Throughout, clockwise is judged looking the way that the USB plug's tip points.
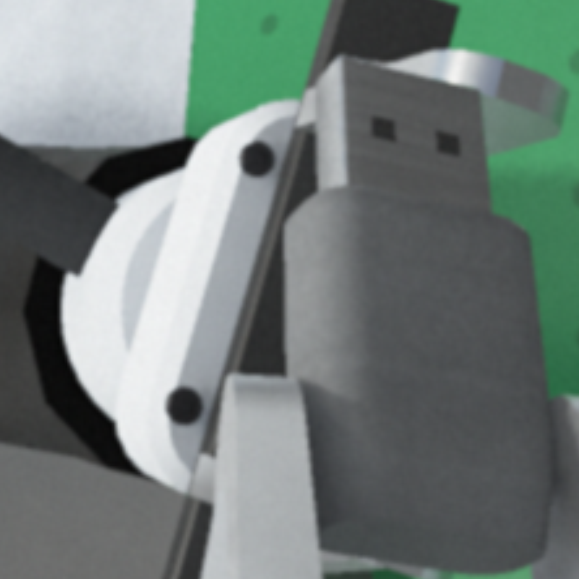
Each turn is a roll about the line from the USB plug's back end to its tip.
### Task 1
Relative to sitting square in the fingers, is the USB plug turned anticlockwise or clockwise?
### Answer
clockwise
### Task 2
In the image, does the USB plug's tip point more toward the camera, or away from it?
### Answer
away
